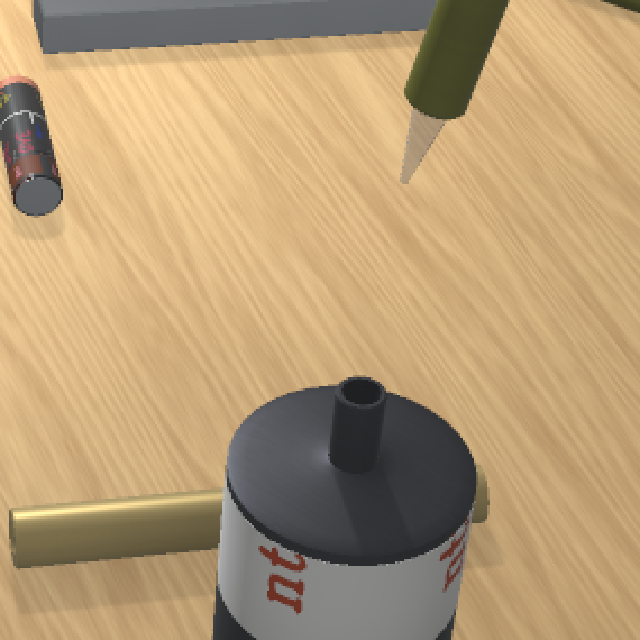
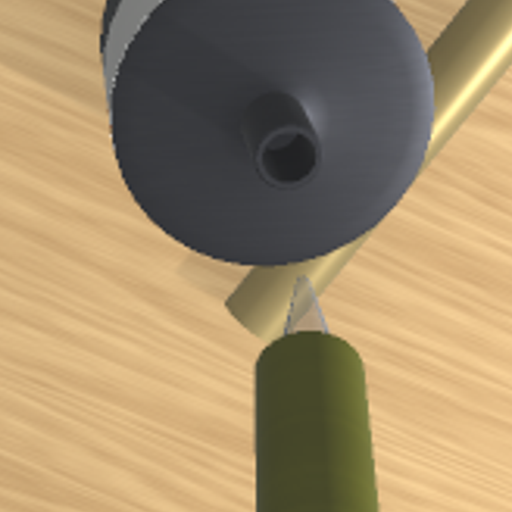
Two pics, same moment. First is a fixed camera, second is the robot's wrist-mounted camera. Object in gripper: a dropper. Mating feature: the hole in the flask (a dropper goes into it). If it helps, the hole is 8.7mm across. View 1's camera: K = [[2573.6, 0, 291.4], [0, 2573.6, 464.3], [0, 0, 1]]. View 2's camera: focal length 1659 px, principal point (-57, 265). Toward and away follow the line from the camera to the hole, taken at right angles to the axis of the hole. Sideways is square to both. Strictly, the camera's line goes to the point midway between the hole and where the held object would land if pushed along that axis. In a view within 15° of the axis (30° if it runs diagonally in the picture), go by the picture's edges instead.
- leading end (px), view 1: (403, 182)
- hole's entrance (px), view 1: (361, 391)
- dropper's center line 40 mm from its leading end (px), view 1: (471, 6)
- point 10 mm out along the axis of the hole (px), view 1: (366, 356)
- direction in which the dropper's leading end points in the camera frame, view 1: [-0.30, 0.77, 0.56]
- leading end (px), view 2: (303, 280)
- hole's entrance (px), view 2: (289, 157)
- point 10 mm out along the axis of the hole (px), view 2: (297, 177)
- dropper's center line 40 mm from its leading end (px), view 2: (316, 496)
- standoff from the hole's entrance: 61.9 mm
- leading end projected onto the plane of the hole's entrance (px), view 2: (247, 134)
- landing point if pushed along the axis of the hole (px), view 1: (373, 415)
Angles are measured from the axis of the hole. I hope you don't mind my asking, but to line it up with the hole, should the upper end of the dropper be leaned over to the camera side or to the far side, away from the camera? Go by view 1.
Camera side
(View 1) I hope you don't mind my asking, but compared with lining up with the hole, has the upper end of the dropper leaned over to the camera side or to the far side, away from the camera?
Far side
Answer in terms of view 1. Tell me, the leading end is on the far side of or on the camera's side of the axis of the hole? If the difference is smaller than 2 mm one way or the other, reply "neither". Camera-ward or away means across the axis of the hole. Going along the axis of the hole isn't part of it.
camera's side
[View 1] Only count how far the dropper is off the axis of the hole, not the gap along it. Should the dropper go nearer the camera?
No
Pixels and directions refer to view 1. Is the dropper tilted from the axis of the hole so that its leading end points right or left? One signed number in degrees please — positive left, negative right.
12
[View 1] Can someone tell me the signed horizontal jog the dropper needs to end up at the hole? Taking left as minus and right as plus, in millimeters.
-3.1 mm
